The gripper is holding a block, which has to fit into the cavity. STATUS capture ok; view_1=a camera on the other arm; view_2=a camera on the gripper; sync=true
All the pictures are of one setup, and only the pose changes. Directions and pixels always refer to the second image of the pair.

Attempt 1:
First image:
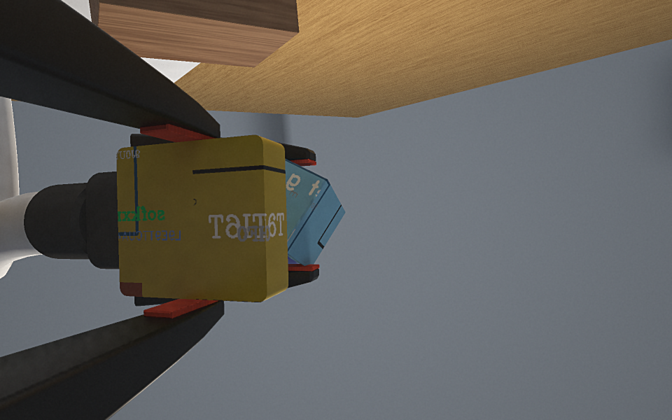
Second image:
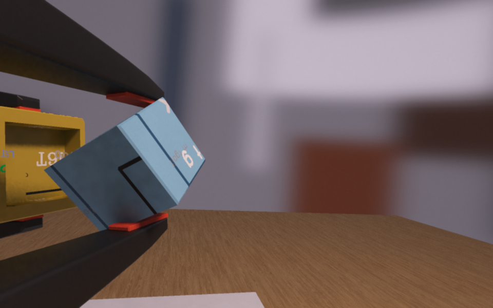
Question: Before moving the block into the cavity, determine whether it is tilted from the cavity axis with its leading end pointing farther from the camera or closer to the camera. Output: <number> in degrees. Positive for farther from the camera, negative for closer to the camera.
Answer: 6
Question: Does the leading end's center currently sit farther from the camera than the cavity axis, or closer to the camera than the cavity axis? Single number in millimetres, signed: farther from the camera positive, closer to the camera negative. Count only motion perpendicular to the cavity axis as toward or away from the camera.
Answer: 1.3
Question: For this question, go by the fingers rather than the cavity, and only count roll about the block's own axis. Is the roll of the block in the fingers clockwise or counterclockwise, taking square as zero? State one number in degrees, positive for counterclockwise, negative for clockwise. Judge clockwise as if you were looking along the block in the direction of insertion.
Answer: 29
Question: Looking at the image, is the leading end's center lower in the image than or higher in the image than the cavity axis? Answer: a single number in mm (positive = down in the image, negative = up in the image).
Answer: 10.4

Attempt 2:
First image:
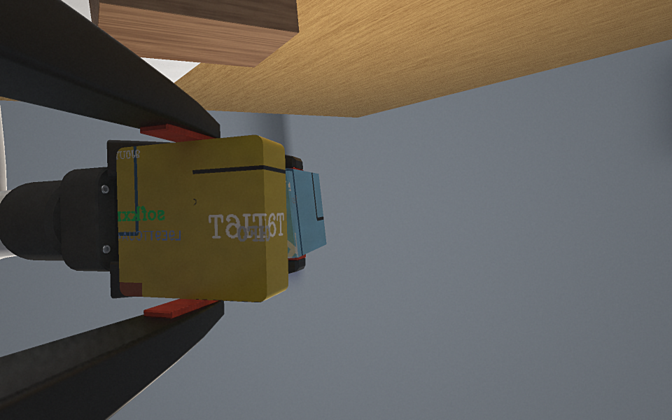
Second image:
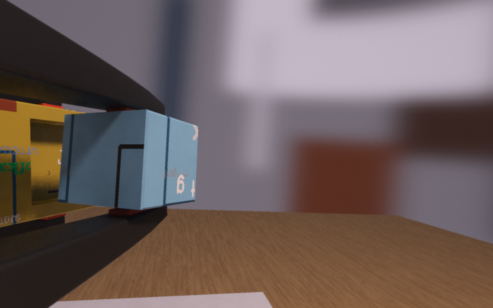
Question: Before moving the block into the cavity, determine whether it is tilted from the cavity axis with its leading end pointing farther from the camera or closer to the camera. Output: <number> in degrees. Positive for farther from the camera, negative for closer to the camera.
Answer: 3
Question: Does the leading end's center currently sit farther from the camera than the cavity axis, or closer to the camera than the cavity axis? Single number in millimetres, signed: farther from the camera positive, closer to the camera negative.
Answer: -2.2
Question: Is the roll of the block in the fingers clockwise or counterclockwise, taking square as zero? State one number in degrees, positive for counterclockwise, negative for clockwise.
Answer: -4

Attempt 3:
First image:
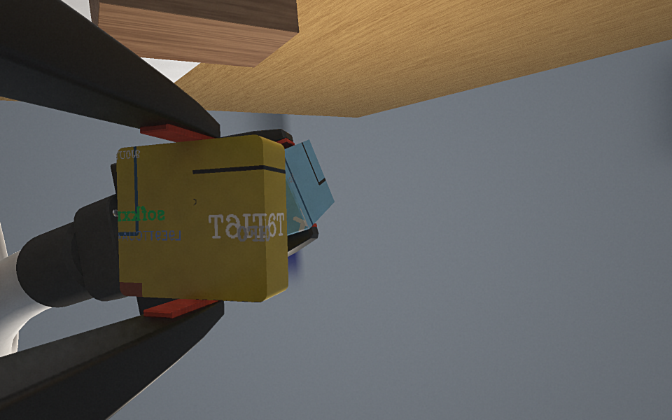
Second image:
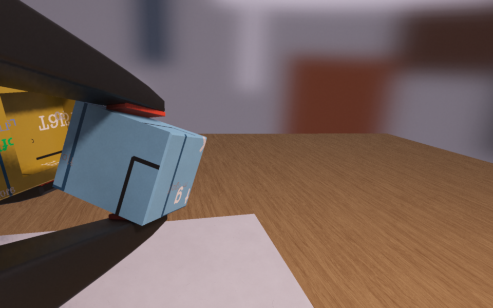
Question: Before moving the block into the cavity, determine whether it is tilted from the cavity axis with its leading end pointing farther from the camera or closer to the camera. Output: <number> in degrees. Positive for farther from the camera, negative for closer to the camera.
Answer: -3
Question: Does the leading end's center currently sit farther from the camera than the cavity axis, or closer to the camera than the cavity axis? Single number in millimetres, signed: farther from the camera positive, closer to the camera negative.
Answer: -5.4
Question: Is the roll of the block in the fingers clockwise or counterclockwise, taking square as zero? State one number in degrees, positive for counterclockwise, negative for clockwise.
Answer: 1
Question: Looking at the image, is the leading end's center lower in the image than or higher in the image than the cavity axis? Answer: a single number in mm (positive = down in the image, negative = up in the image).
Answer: 7.7

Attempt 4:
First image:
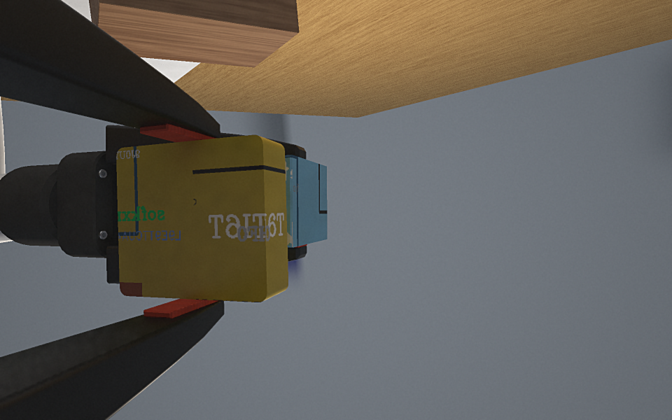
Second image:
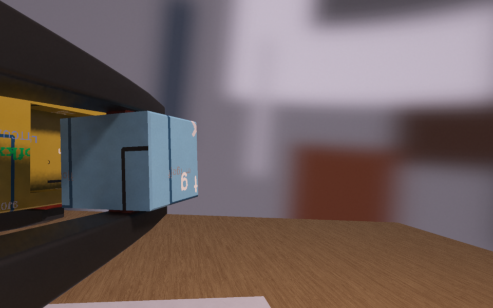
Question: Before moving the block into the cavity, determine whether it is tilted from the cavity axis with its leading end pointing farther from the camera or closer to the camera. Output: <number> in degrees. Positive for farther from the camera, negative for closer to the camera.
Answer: 0
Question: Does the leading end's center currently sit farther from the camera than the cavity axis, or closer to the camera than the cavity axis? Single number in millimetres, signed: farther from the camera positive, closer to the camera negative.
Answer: -0.9
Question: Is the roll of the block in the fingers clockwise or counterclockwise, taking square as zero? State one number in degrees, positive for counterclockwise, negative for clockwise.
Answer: 0
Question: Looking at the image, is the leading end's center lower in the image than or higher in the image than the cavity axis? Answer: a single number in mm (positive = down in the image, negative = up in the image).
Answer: 7.0
